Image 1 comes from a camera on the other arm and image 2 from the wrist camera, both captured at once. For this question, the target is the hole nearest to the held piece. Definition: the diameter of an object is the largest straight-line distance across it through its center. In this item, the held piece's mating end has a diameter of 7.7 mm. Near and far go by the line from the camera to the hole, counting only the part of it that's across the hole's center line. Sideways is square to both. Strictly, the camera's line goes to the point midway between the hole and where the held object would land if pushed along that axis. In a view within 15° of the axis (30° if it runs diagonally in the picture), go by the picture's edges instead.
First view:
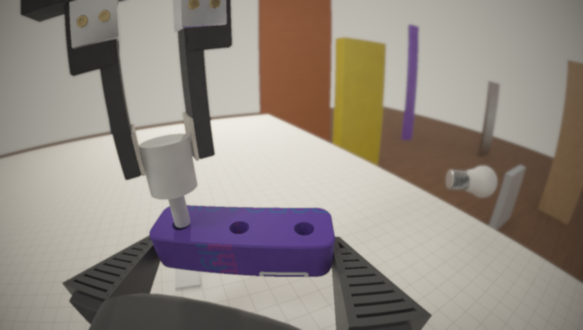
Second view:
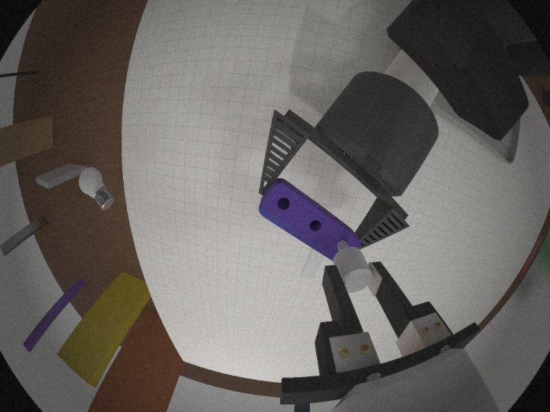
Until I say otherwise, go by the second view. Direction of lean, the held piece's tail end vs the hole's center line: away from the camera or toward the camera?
Away

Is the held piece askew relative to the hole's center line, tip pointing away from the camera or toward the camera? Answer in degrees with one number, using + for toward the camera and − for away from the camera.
4

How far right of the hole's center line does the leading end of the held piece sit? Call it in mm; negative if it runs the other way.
-0.3

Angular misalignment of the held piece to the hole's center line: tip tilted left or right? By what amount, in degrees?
5 degrees right

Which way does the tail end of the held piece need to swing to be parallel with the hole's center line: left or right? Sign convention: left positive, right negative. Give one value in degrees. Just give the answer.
-5
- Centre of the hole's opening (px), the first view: [180, 224]
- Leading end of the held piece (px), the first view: [182, 223]
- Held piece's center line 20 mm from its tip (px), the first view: [172, 183]
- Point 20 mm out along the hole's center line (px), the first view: [170, 187]
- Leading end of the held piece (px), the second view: [341, 244]
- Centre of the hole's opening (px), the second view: [342, 244]
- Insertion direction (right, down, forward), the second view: [0.01, -0.32, 0.95]
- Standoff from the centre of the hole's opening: 0.8 mm
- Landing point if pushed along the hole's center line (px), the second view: [341, 243]
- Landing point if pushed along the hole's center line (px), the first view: [183, 224]

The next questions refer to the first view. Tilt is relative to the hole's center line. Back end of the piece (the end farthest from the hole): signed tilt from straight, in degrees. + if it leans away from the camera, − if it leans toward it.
7°

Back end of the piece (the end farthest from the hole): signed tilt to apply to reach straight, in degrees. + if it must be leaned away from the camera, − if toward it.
-7°
